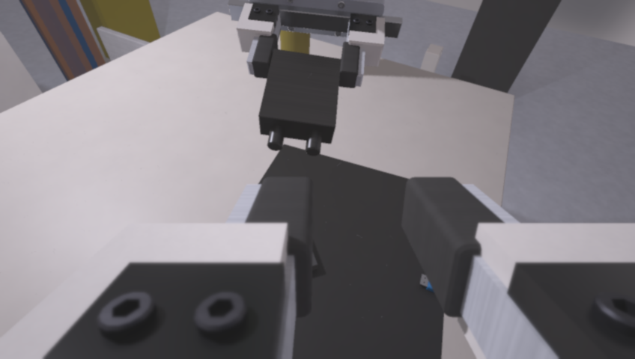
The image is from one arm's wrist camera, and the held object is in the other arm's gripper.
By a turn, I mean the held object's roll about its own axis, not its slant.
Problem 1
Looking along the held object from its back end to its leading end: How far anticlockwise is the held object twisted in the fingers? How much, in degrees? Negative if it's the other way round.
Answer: 4
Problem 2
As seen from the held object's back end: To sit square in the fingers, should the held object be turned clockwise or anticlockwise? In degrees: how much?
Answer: Clockwise, 4 degrees
